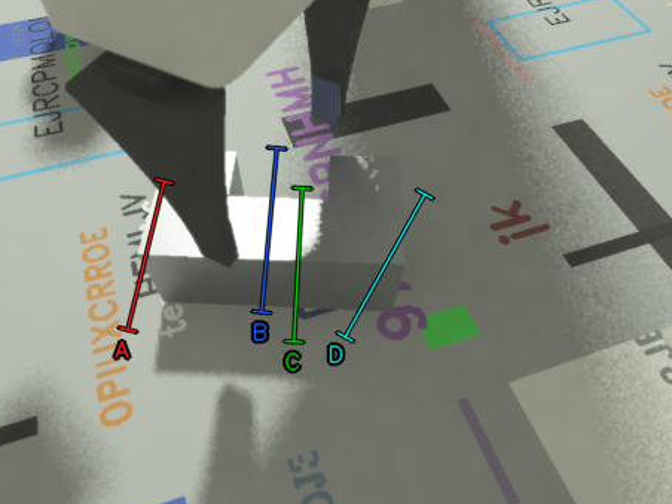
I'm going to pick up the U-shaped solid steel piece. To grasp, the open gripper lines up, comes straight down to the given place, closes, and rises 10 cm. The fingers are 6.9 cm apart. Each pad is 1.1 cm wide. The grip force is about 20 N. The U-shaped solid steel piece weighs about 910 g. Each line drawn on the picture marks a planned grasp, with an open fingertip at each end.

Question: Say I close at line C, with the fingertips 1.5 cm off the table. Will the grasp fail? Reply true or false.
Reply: false
